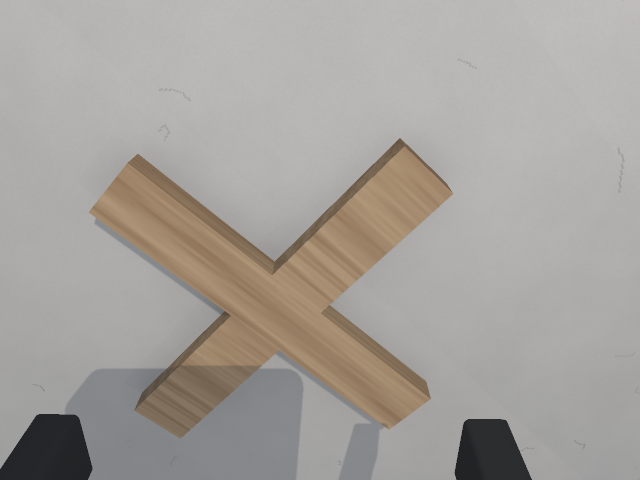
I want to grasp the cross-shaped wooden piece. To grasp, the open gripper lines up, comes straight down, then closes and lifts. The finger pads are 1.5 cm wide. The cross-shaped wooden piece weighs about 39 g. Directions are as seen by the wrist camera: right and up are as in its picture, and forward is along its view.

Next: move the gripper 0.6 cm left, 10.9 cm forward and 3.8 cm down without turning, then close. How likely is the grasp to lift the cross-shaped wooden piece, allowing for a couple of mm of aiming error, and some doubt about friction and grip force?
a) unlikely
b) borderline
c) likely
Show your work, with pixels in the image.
Open fingertips: (187, 431) and (376, 433)
Their height above the table: 0.3 cm
Way in: a finger hits the cross-shaped wooden piece at (180, 438).
Answer: a

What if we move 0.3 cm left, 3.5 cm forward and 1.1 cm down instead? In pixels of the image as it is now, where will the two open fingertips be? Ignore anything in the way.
(132, 434) and (416, 437)

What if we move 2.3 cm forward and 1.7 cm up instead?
(126, 346) and (434, 350)

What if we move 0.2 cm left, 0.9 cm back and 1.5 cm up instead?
(55, 387) and (459, 392)

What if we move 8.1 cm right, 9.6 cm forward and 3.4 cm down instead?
(390, 432) and (591, 435)

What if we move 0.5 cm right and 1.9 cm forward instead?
(140, 413) and (457, 416)

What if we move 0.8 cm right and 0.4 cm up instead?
(122, 424) and (493, 429)
